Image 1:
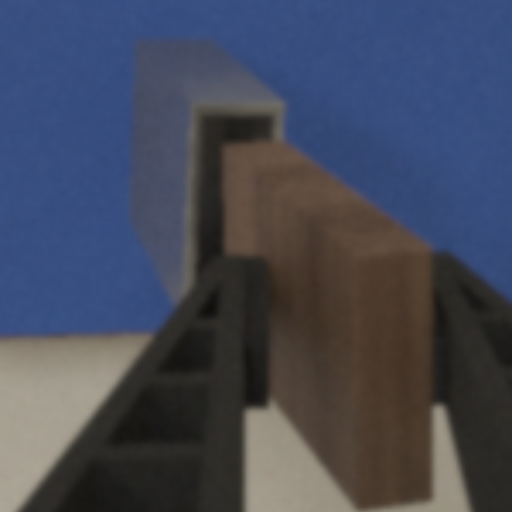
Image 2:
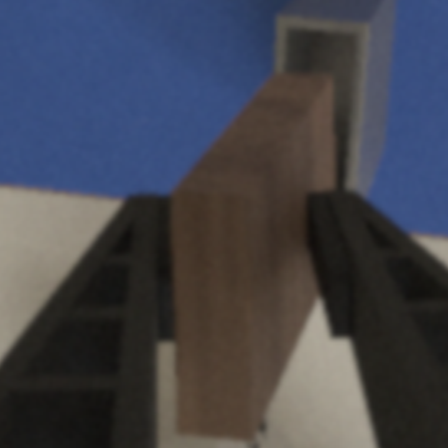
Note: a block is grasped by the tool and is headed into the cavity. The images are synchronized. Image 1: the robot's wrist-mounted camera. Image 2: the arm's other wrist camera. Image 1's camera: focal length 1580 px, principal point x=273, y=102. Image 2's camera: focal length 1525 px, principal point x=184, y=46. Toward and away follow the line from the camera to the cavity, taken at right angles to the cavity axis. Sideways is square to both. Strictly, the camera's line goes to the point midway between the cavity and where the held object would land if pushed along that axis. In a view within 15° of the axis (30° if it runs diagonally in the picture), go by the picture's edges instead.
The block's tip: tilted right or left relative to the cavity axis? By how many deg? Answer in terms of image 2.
Right, 1 degree

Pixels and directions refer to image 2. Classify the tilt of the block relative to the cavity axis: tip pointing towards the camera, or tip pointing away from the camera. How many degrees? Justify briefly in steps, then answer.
If it were straight, the block would be seen about 17° from end-on
It's seen about 20° from end-on
Its back end leans 20 - 17 = 3° away from the camera, so its tip points towards the camera
Answer: Towards, 3 degrees

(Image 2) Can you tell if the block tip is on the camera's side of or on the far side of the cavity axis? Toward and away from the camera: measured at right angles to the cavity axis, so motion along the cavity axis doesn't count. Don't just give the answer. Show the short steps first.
Image 2: tip at x=304, y=169, cavity at x=315, y=127
Image 1: tip at x=255, y=241, cavity at x=233, y=213
Let g be the gap along the axis, d the offset away from image 2's camera, and s the offset to the right in image 2
s ≈ 1.3 mm
In image 2 it looks 4.9 mm out along the axis: 0.27 g + 0.96 d - 0.01 s = 4.9
In image 1 it looks 4.1 mm out along the axis: 0.34 g - 0.44 d - 0.83 s = 4.1
Solving: g = 16.0 mm, d = 0.6 mm
Answer: Far side

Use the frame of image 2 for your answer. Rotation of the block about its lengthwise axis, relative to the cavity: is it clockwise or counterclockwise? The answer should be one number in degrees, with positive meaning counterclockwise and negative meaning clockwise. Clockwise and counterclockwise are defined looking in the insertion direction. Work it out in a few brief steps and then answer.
Across its tip, its midline runs from x=274, y=167 to x=333, y=170
Matched to the cavity, that would run from x=274, y=165 to x=333, y=172
So it's rolled about 4° counterclockwise
Answer: 4

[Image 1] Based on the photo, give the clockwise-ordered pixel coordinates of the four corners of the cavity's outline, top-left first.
x=202, y=113, x=274, y=113, x=263, y=309, x=193, y=311

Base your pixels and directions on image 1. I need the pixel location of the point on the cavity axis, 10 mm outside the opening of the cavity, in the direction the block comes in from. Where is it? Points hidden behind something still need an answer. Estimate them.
x=251, y=236

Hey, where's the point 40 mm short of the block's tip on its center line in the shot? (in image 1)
x=371, y=357

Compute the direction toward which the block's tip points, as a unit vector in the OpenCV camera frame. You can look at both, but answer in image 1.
[-0.27, -0.17, 0.95]

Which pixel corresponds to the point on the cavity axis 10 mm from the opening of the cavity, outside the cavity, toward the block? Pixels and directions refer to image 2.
x=304, y=146

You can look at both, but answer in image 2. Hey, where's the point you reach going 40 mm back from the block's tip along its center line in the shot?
x=227, y=293

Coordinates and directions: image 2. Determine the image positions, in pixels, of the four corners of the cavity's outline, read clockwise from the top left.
x=286, y=26, x=357, y=33, x=343, y=225, x=273, y=217

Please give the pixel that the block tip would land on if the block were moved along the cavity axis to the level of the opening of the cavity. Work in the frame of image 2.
x=321, y=136

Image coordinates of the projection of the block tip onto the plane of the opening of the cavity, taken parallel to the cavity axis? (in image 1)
x=226, y=204

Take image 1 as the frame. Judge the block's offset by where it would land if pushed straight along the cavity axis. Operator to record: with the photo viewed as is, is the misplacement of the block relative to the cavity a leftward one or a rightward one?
Leftward

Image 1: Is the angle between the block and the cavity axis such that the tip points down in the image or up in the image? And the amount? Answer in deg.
Down, 2 degrees

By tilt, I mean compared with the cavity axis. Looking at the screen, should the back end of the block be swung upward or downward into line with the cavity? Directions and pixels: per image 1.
downward
